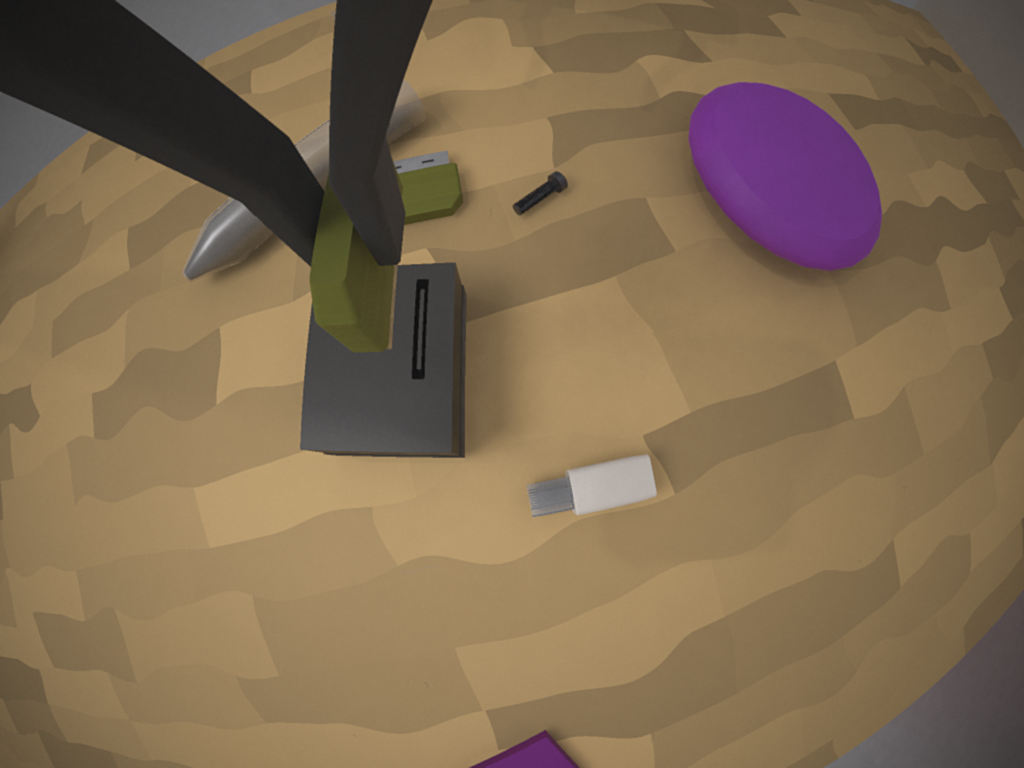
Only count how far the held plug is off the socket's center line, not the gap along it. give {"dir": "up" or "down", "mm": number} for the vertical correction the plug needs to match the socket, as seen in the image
{"dir": "up", "mm": 2.2}
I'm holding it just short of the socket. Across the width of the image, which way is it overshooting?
To the right.
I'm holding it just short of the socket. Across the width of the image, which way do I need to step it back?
To the left.
